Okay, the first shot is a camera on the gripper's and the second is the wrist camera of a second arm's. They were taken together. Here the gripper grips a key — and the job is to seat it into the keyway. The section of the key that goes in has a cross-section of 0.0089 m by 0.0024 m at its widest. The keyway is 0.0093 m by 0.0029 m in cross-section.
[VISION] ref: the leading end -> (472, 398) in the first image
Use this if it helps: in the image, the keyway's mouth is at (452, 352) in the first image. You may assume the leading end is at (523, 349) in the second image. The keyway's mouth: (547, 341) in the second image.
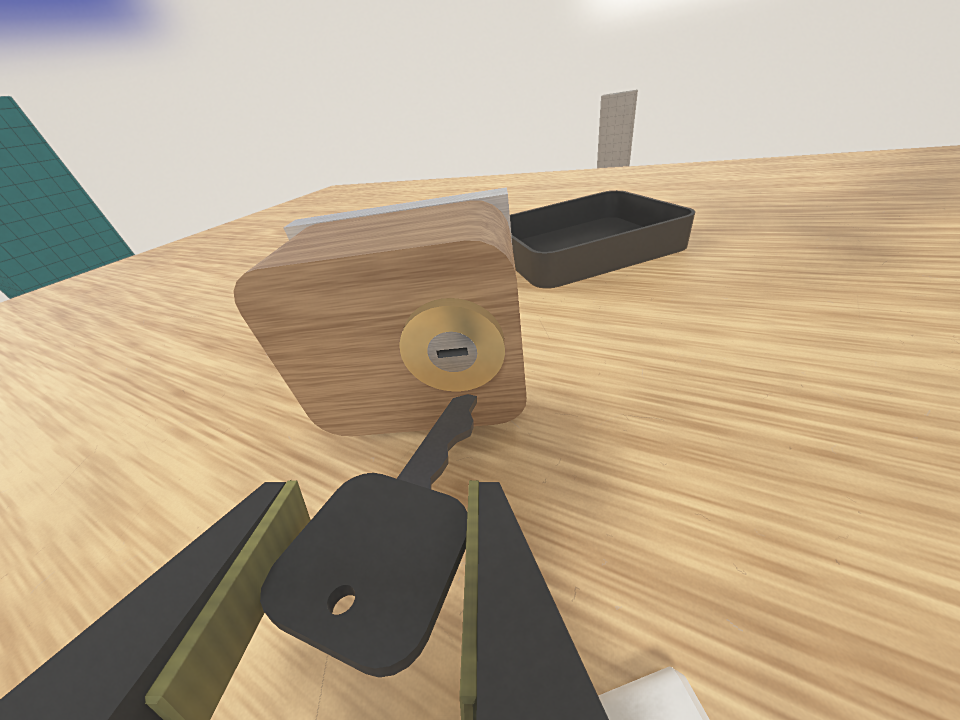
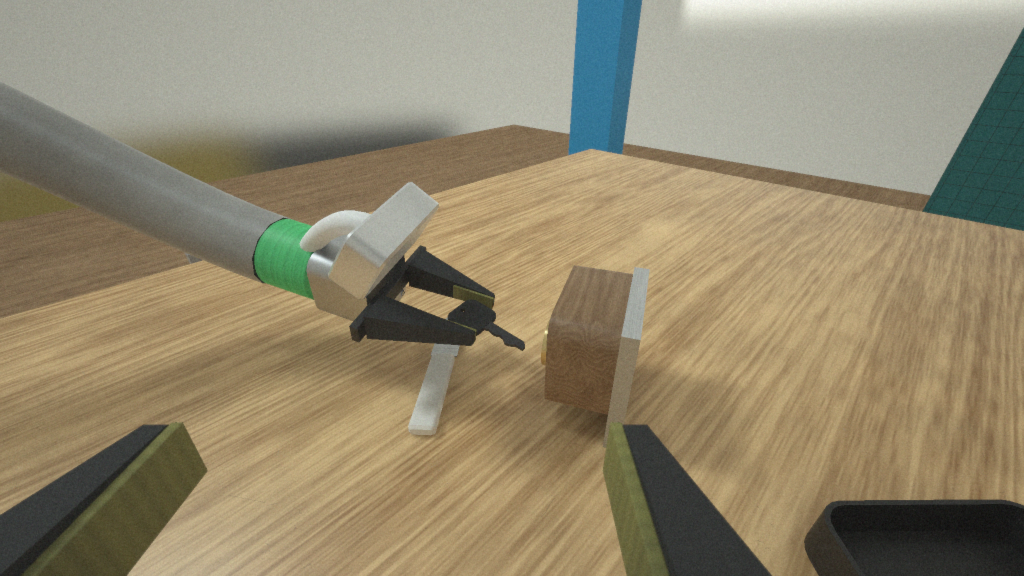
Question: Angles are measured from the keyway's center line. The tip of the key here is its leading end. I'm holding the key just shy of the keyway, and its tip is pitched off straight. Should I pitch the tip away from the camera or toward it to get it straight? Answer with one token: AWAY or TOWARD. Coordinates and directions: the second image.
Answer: AWAY
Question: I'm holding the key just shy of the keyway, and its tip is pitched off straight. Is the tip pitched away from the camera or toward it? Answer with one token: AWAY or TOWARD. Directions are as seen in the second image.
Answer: TOWARD
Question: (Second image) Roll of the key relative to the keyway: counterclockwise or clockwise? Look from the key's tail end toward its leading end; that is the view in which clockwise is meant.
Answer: clockwise
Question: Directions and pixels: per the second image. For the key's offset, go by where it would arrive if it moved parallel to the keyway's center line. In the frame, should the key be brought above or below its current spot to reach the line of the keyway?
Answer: Above
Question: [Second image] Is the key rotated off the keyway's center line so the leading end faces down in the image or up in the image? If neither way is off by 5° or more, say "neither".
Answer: down
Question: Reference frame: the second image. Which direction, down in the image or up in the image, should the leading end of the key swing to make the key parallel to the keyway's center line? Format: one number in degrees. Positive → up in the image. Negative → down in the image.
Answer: 18
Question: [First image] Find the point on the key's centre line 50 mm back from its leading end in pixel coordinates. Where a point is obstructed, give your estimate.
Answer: (359, 579)
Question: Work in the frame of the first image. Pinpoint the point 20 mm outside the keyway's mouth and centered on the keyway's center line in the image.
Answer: (445, 399)
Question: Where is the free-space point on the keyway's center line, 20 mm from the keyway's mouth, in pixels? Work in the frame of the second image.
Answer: (518, 334)
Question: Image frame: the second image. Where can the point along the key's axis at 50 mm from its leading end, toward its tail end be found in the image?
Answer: (467, 314)
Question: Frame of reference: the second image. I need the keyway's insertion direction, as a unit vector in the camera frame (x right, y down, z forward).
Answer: [0.94, 0.17, -0.28]
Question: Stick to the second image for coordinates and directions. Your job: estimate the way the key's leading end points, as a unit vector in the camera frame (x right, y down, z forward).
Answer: [0.79, 0.43, -0.44]
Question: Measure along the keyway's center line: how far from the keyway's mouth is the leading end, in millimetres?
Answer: 14 mm
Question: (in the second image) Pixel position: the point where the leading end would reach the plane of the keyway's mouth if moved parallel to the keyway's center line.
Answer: (544, 353)
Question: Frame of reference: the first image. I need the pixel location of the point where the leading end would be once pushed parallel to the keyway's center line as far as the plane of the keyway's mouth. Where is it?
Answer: (474, 366)
